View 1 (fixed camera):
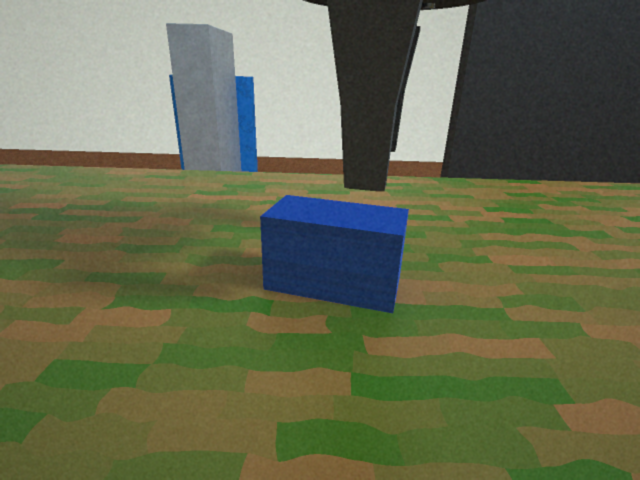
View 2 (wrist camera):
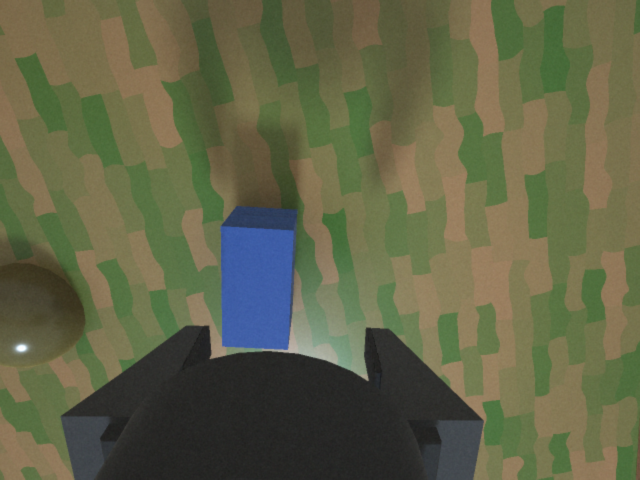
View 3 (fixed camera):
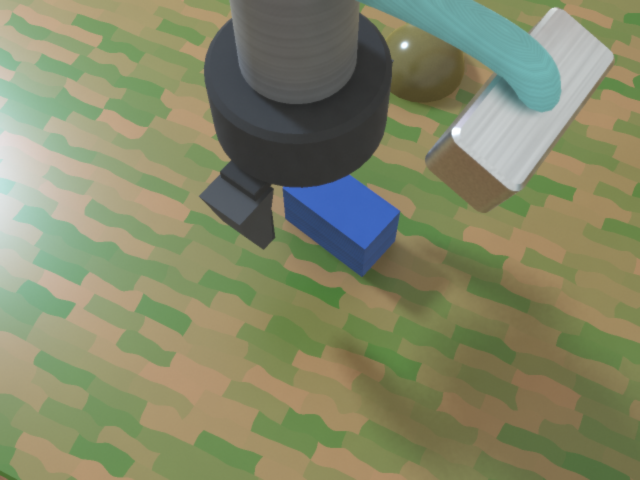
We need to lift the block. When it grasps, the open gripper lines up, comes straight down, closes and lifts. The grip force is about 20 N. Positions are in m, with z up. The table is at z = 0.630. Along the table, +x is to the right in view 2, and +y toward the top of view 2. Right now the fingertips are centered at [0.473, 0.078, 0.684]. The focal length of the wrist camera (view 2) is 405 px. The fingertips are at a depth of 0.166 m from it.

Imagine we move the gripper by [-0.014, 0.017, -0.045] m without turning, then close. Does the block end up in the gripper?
Yes.

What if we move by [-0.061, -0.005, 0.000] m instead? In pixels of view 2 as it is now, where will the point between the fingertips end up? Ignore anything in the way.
[141, 351]

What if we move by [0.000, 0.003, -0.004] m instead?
[288, 329]
